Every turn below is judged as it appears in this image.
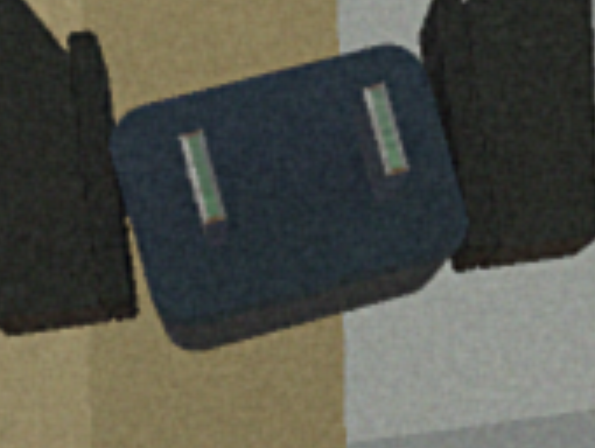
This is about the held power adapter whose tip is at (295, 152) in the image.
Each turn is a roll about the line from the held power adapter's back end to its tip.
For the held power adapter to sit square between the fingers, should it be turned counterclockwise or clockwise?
clockwise
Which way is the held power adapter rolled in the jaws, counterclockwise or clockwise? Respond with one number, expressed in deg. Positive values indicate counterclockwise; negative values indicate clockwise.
7
